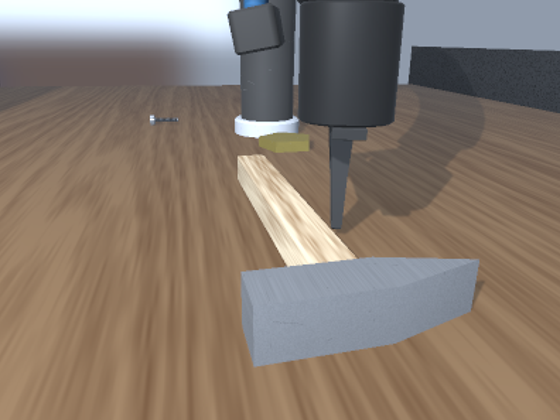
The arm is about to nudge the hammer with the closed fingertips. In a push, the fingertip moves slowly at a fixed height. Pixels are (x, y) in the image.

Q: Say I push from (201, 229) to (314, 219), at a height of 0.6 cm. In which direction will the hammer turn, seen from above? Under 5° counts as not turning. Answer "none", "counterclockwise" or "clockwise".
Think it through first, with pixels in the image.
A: In the image, it goes mostly right.
The center of mass is at (333, 285). Projected to the push's height, it's at (332, 300).
The push's line passes above the center of mass.
Pushing right, above the center of mass, turns it clockwise.
Answer: clockwise
